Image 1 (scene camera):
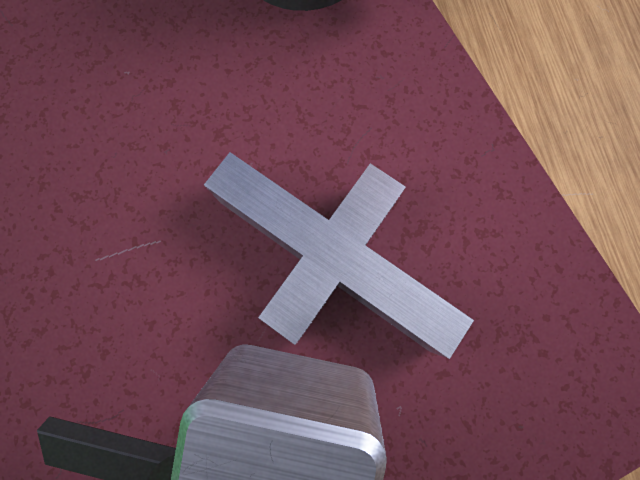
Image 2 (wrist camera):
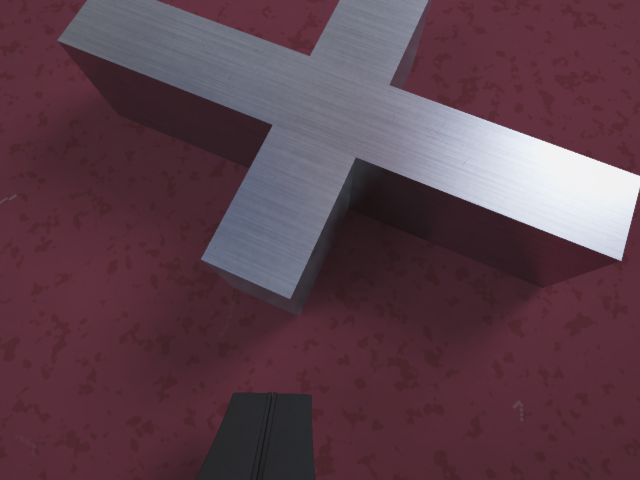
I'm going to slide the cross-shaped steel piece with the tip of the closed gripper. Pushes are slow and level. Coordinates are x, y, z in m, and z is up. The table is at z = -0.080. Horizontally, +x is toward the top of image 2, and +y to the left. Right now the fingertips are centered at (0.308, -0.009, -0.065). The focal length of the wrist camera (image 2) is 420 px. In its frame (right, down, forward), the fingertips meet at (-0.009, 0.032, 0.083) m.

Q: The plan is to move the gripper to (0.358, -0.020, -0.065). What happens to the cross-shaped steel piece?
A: It slides along with almost no turn.

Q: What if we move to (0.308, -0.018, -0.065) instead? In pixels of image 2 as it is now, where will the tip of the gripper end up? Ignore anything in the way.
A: (314, 400)

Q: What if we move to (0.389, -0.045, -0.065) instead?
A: (422, 59)
